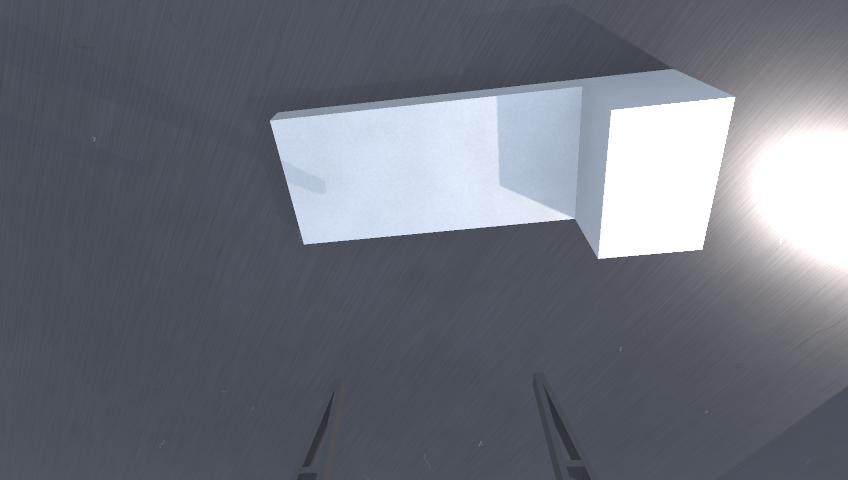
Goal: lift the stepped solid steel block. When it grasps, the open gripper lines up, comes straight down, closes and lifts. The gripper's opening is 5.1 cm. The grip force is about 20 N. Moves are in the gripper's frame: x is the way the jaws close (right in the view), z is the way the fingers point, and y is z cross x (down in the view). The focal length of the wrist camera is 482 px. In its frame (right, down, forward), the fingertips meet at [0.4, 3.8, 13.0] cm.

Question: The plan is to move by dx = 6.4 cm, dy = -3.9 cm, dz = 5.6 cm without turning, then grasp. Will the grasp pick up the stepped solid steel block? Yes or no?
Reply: Yes

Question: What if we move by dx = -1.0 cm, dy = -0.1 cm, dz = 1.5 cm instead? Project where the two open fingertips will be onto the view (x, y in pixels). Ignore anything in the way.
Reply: [316, 342] and [488, 337]

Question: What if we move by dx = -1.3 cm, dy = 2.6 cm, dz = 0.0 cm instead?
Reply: [309, 446] and [481, 442]

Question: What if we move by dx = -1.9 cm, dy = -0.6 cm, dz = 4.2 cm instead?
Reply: [305, 276] and [455, 271]
